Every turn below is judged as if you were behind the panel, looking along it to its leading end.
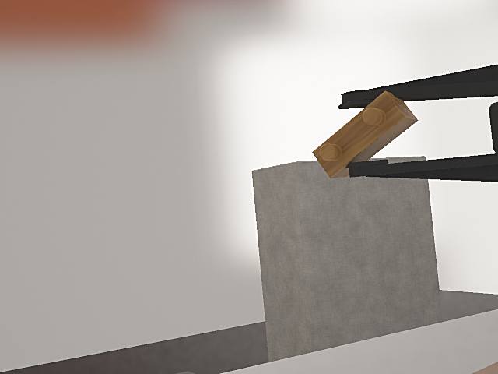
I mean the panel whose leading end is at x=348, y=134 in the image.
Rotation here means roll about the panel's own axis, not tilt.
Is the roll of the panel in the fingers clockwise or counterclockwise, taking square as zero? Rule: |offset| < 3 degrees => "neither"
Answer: clockwise
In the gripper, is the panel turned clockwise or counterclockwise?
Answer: clockwise
